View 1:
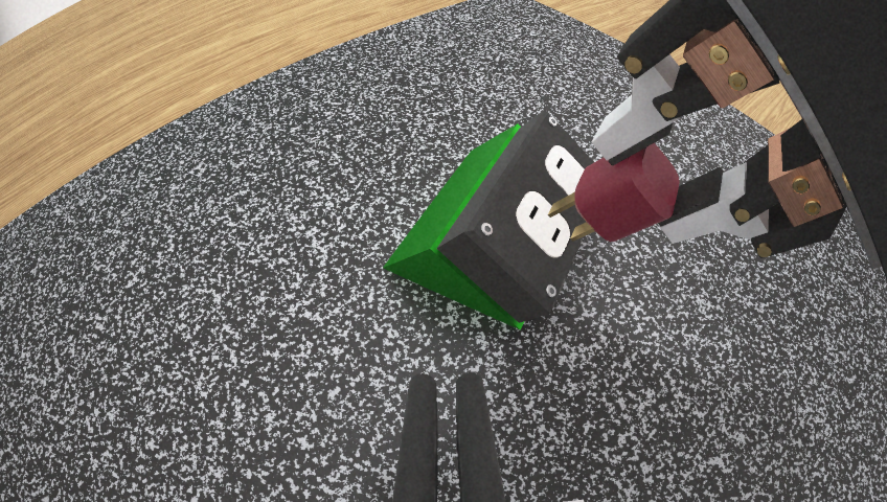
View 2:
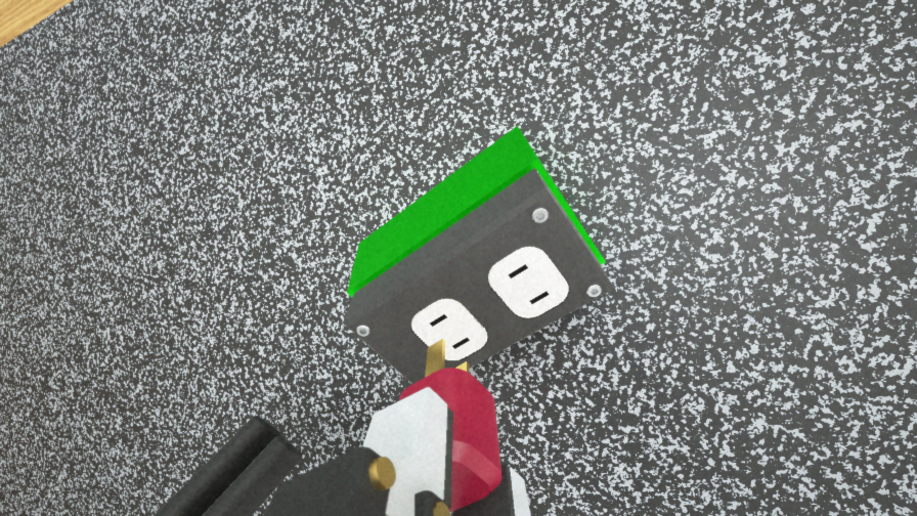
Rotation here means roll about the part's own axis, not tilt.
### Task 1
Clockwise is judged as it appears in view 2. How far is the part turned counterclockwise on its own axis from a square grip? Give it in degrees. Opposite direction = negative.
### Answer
3
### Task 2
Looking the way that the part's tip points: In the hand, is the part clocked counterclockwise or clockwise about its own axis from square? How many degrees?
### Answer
Counterclockwise, 3°
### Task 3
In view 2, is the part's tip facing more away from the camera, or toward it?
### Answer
Away
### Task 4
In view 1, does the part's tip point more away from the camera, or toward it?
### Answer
Away
